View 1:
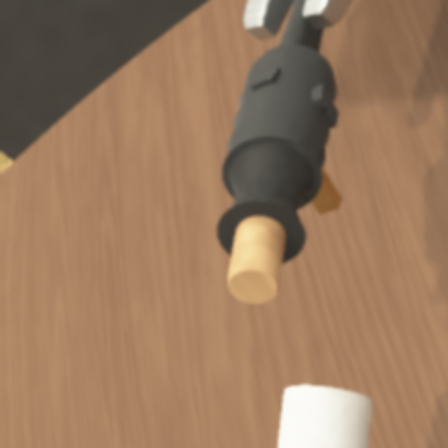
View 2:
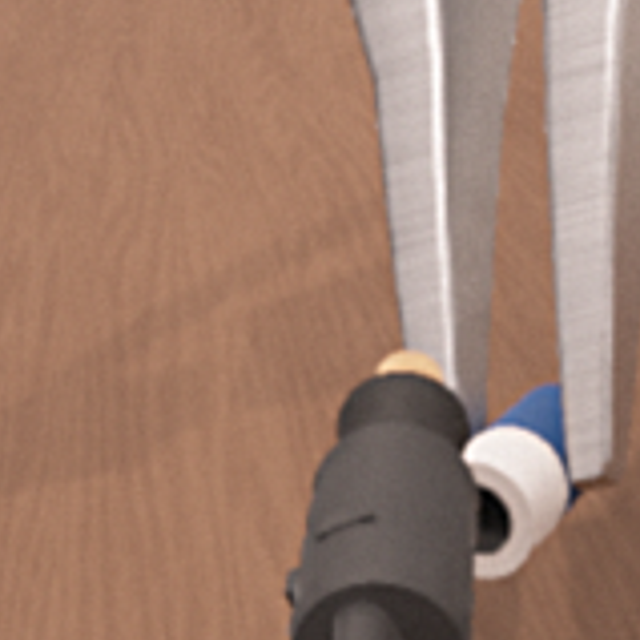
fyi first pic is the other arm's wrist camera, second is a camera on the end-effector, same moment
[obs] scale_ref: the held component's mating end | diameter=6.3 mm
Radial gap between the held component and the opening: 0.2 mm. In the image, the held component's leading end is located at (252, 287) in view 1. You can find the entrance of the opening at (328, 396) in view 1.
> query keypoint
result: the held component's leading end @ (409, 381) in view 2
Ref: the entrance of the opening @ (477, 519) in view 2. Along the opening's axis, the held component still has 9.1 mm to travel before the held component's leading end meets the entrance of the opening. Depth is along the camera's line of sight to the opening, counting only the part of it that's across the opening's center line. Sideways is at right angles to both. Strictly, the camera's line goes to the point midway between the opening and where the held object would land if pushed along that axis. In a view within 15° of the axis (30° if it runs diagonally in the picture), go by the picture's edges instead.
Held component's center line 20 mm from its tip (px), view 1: (273, 165)
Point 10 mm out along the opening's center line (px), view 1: (338, 319)
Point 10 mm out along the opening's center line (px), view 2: (436, 562)
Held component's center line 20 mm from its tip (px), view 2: (393, 513)
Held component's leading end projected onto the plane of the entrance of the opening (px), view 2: (451, 350)
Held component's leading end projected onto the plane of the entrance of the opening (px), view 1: (240, 365)
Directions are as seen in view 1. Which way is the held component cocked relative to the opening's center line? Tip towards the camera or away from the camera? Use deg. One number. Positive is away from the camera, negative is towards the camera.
-23
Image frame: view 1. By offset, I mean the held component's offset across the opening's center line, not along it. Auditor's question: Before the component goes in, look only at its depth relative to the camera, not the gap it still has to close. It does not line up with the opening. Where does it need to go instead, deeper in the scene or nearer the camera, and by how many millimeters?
Deeper in the scene, 11 mm
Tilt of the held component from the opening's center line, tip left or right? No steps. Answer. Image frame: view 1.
Right
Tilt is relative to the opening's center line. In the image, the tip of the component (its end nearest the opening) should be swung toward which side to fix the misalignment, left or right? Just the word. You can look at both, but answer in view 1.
left
